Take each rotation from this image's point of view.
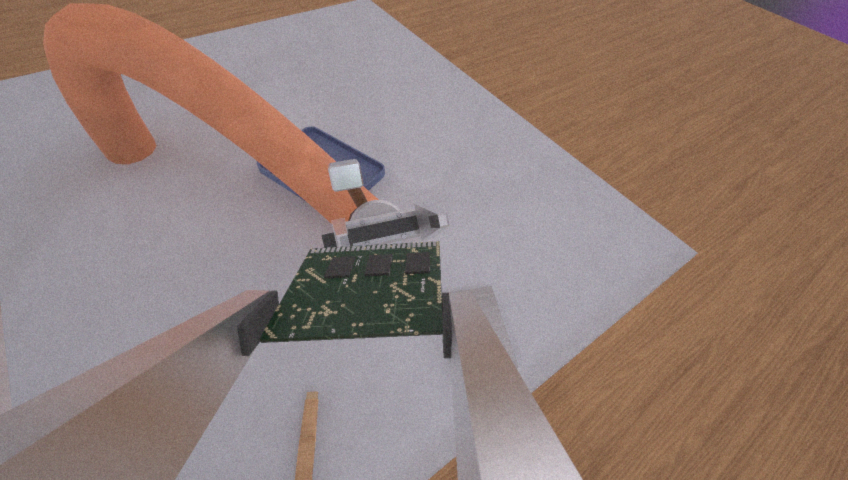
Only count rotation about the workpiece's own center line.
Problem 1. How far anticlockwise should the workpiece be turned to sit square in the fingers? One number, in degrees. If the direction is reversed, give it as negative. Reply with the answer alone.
-4
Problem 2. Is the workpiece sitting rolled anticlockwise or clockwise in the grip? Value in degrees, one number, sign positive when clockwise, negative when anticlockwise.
-4
